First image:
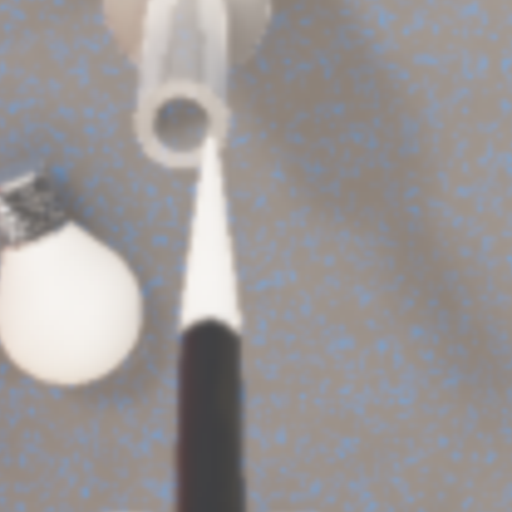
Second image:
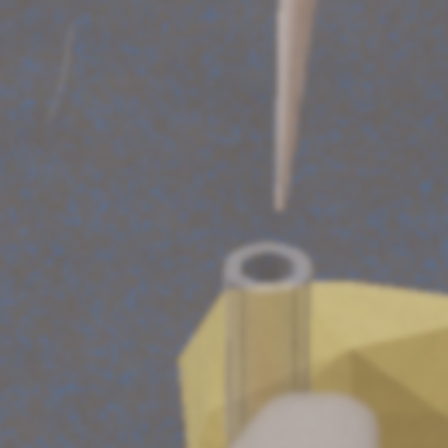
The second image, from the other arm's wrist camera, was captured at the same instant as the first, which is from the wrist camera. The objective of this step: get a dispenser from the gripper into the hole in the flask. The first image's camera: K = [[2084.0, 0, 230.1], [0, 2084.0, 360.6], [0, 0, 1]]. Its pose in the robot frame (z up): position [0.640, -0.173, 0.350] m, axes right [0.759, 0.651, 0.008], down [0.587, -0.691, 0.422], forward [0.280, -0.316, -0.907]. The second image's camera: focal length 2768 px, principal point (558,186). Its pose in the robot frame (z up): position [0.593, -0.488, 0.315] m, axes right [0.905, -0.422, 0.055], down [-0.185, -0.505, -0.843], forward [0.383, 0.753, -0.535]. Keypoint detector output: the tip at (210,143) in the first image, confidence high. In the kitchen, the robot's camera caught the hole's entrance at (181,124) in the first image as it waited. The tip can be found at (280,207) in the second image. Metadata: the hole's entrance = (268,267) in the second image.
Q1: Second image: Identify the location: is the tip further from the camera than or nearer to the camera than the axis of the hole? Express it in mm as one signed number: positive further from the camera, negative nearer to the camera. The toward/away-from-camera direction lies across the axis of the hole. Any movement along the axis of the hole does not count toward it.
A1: 2.8
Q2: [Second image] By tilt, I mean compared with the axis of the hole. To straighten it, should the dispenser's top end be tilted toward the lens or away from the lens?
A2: Away from the lens, 2.2 degrees.
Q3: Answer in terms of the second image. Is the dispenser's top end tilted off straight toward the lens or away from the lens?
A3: Toward the lens, 2.2 degrees.
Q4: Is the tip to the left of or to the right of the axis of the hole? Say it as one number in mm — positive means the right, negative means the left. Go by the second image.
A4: 1.5
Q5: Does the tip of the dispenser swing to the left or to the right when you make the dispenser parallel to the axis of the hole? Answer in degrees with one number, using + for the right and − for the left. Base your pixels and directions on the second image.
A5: 3.8
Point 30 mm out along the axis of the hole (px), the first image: (177,222)
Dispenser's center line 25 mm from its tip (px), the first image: (210,246)
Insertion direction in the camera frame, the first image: [-0.01, -0.42, 0.91]
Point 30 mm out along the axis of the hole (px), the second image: (267,47)
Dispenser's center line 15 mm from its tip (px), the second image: (289,101)
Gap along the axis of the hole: 6.7 mm
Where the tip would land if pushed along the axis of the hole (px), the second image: (280,253)
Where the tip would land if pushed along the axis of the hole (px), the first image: (210,123)
